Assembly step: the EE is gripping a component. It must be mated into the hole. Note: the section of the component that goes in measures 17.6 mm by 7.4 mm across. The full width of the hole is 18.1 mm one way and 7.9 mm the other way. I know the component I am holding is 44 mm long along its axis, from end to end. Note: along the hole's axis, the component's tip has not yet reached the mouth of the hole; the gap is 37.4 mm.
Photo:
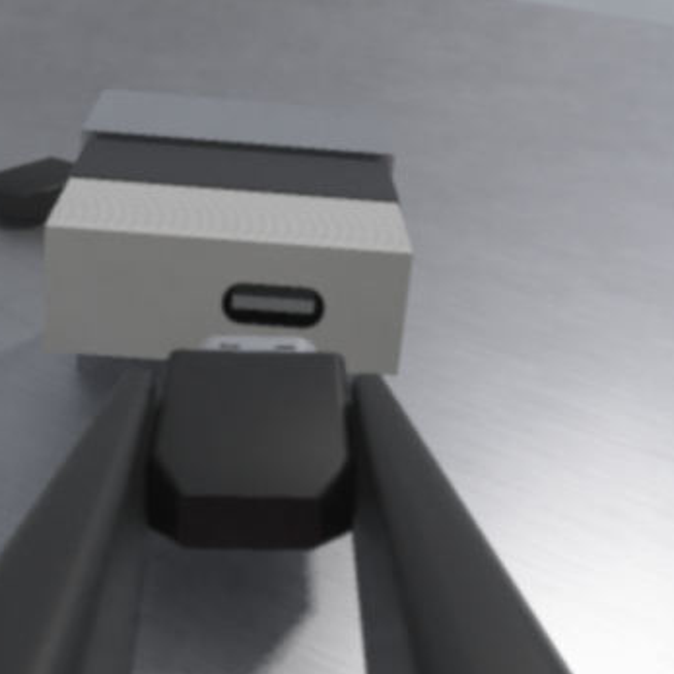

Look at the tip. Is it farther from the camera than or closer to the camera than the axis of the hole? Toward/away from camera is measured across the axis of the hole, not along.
closer
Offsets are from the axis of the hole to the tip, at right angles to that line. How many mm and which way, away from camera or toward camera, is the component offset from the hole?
6.7 mm toward the camera.
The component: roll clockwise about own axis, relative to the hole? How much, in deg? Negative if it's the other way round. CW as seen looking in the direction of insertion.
-3.4
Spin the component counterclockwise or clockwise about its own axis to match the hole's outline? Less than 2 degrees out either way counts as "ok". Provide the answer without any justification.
clockwise
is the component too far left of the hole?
yes
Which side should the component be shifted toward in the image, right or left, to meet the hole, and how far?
Right, 2.5 mm
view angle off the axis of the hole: 21.8 degrees
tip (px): (257,359)
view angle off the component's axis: 24.3 degrees
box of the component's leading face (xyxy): [196, 335, 317, 383]
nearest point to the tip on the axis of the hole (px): (274,401)
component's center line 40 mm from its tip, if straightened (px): (254,503)
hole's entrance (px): (273,305)
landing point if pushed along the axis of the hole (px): (259,269)
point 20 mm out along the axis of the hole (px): (273,352)
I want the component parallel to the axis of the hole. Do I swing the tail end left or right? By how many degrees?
right, 0.6 degrees
